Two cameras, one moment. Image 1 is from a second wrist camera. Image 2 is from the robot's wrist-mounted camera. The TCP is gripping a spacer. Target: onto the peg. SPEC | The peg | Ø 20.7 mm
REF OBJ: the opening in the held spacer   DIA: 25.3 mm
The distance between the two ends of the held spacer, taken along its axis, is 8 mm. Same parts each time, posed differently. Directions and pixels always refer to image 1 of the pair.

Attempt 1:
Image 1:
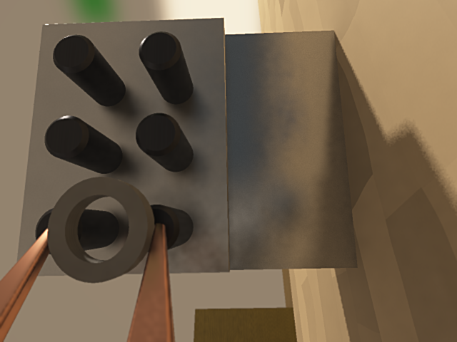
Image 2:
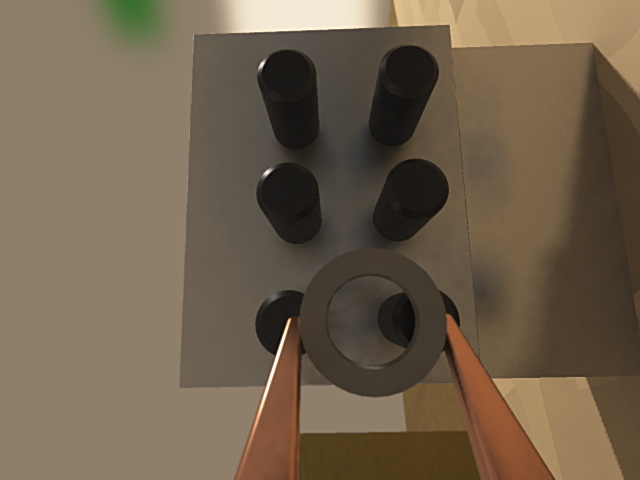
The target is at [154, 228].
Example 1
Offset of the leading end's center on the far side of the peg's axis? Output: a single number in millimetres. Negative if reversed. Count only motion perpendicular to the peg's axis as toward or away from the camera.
+17.5
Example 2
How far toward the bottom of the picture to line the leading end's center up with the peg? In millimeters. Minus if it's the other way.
+1.0
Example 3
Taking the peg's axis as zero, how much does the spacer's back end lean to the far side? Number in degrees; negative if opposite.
+4
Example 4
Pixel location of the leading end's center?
[107, 227]
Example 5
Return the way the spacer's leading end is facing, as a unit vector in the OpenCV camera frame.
[0.09, 0.18, 0.98]

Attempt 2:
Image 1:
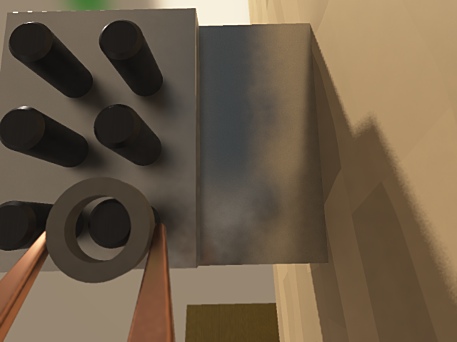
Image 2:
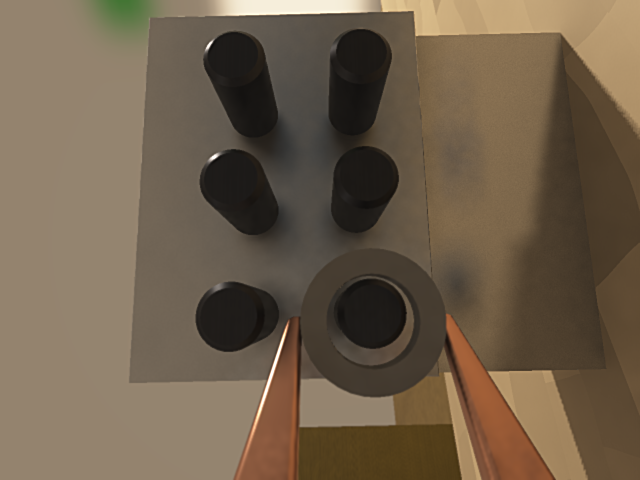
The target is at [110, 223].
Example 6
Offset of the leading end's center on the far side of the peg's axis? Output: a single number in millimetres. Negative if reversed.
+1.1
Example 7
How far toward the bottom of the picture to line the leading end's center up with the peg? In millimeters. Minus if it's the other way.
-1.9
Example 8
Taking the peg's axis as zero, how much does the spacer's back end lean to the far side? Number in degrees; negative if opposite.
0
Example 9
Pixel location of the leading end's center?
[106, 227]
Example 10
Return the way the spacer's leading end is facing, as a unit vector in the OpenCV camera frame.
[0.01, 0.17, 0.99]

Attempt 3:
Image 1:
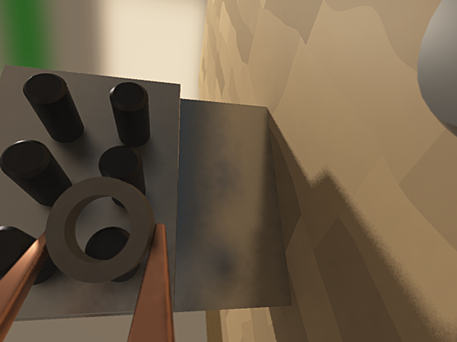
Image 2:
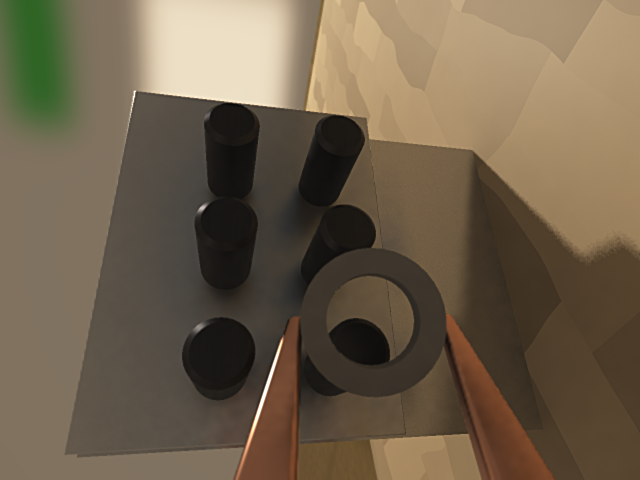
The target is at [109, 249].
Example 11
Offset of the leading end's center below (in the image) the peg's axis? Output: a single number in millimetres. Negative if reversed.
-6.3
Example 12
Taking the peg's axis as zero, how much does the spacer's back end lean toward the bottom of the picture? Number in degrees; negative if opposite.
+15
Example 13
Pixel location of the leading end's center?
[106, 227]
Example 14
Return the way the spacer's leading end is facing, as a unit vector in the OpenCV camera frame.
[0.01, 0.18, 0.98]

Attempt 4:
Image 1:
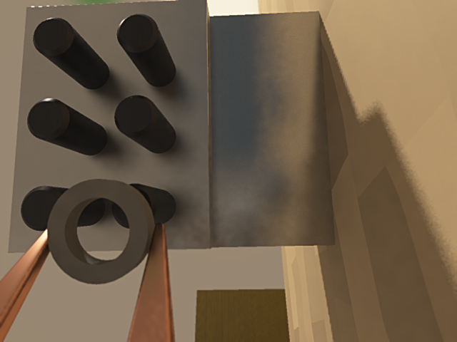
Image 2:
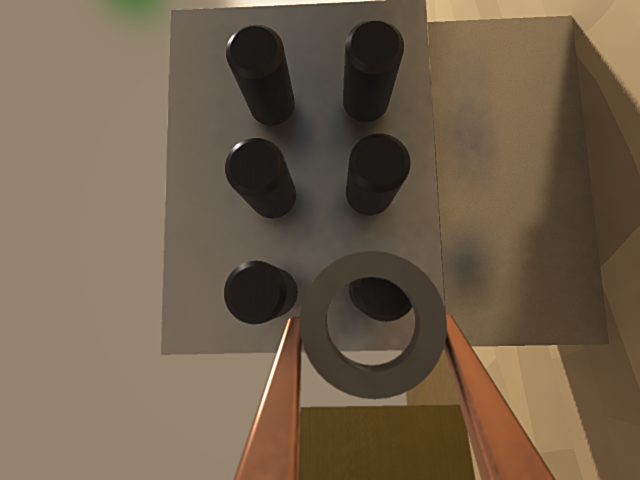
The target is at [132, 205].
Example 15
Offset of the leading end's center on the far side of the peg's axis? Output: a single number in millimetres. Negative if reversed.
+6.5
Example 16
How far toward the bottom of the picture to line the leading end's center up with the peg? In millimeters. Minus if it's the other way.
-8.7
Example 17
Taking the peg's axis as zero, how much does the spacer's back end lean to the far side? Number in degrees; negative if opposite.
+2
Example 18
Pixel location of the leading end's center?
[107, 228]
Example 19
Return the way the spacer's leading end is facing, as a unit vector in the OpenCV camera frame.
[0.07, 0.07, 1.00]
